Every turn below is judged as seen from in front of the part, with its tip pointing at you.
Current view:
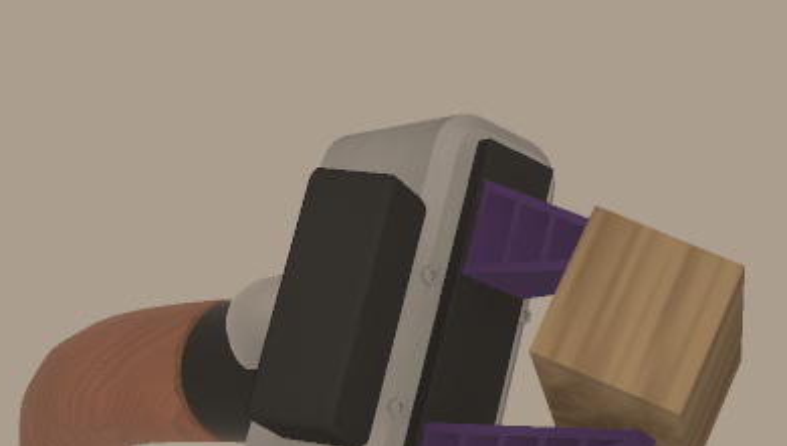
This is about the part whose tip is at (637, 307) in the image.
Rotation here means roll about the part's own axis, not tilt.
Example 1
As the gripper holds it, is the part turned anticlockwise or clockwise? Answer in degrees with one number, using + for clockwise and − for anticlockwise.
+12

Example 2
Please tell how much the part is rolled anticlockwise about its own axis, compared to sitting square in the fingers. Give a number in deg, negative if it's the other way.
-12
